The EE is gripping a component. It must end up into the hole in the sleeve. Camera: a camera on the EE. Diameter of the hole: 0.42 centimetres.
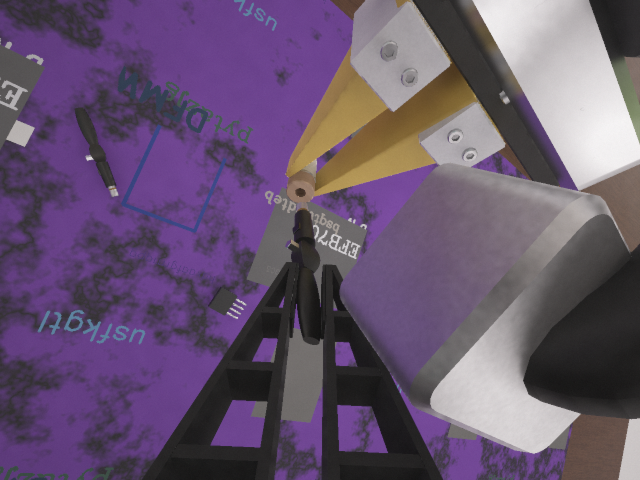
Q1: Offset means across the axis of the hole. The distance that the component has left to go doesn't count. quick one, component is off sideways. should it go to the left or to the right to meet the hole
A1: to the left
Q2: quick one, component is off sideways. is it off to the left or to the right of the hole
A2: to the right
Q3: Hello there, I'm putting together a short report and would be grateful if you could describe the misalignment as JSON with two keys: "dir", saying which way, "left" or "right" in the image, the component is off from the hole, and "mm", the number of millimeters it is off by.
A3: {"dir": "right", "mm": 1.3}
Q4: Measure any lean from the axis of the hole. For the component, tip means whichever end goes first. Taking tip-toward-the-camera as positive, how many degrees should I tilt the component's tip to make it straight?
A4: 6 degrees
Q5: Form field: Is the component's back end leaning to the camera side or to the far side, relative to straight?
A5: The back end leans 6° to the camera side.
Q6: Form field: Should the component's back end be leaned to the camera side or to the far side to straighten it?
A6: The back end should be leaned 6° to the far side.
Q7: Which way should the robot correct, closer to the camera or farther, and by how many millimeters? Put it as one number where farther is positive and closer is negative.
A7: +9.2 mm
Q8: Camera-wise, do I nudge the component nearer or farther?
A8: farther
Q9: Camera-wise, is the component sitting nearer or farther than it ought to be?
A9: nearer
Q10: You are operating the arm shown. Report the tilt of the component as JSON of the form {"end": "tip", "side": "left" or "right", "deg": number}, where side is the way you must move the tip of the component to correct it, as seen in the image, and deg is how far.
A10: {"end": "tip", "side": "right", "deg": 6}
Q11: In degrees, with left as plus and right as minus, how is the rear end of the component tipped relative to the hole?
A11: -6°
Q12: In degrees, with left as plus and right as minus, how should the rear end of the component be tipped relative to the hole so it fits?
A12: +6°
